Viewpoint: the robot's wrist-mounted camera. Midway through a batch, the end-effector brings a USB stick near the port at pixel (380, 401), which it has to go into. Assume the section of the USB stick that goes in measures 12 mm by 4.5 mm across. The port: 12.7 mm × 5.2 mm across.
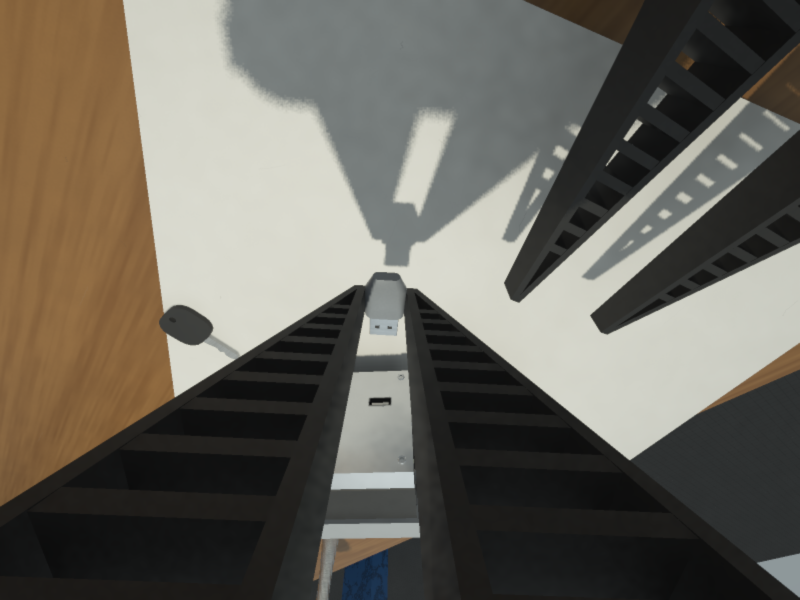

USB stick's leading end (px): [383, 331]
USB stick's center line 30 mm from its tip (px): [386, 282]
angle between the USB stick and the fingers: 63.4°
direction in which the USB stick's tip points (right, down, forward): [-0.06, 0.70, 0.71]
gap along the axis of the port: 64.0 mm
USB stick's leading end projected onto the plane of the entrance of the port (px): [392, 416]
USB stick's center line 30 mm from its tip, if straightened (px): [377, 274]
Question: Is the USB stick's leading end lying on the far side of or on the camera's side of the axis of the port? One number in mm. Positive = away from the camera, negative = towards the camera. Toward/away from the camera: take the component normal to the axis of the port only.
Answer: -10.9
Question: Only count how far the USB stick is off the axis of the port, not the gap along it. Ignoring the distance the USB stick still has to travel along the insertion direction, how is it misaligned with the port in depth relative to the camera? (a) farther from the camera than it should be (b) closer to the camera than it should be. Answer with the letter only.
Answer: b
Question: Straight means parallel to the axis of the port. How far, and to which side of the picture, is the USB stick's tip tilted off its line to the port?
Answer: 5.6° to the left
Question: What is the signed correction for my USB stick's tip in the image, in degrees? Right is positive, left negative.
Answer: 5.6°
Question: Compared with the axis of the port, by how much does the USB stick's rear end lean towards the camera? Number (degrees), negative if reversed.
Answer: 10.1
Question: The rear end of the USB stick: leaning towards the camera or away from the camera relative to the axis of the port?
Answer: towards
